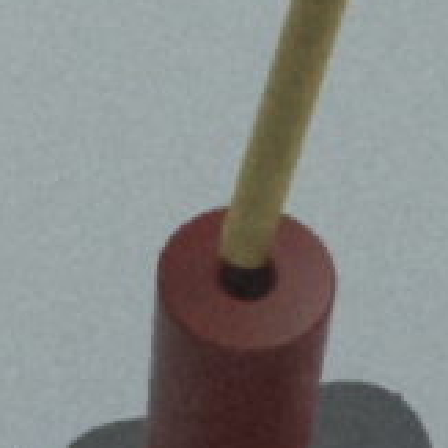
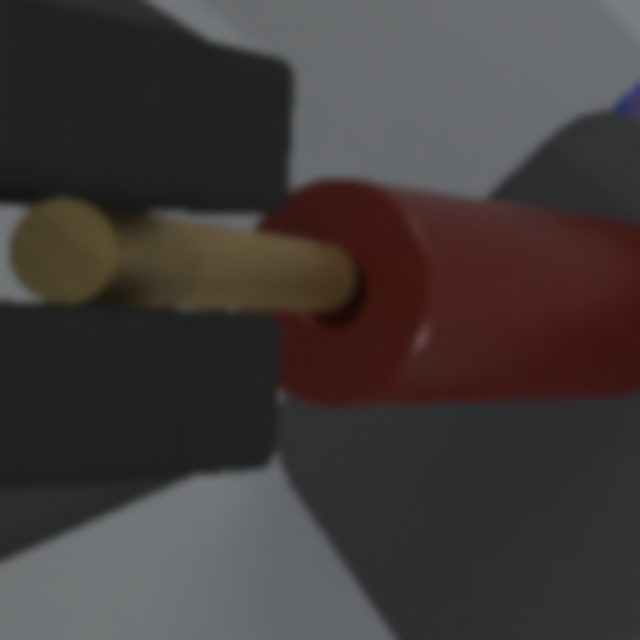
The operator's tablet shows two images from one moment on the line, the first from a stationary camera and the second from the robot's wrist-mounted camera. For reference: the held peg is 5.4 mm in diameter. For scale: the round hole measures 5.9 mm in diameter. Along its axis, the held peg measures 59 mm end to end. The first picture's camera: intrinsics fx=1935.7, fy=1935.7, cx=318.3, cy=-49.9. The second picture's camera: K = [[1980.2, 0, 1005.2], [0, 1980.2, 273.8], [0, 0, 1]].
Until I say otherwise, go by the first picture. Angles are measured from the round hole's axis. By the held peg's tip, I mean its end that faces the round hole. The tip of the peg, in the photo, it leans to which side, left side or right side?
left
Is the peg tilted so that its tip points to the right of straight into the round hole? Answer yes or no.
no
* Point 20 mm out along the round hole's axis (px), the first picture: [261, 154]
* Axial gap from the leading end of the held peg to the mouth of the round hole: 2.5 mm
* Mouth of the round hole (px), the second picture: [330, 291]
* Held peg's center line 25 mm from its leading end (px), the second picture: [239, 269]
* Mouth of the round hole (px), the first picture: [246, 275]
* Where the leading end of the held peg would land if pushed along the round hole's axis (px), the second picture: [338, 278]
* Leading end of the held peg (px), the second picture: [320, 277]
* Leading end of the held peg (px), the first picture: [242, 252]
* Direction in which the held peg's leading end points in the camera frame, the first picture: [-0.26, 0.88, 0.40]
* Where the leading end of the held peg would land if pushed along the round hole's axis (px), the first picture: [240, 266]
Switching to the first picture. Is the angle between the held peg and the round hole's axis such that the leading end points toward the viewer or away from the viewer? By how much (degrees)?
21° toward
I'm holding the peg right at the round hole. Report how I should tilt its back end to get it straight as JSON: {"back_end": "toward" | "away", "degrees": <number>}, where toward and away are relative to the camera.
{"back_end": "toward", "degrees": 21}
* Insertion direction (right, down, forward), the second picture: [0.27, 0.04, 0.96]
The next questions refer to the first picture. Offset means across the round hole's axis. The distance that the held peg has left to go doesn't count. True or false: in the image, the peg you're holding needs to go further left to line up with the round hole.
False
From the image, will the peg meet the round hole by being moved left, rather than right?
No
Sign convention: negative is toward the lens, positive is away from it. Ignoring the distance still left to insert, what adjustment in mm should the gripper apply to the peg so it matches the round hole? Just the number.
-1.1
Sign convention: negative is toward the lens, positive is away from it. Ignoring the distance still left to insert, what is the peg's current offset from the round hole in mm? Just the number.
1.1
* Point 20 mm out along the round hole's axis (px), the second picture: [167, 281]
